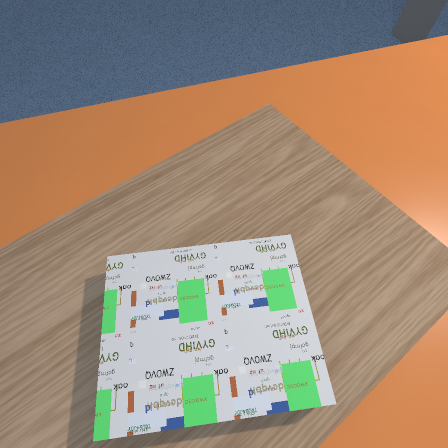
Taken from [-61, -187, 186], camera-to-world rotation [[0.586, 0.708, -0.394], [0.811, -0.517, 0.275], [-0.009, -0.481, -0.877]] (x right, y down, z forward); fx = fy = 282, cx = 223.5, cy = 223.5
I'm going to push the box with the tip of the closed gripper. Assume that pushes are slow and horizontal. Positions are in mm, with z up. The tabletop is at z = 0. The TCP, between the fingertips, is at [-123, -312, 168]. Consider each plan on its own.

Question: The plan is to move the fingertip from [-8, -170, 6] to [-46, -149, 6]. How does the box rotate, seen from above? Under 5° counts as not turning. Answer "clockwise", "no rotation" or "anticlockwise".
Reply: anticlockwise

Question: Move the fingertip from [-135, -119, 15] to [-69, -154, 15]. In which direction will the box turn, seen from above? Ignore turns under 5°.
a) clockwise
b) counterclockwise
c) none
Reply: a

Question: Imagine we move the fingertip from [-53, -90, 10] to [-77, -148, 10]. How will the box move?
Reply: It slides along with almost no turn.
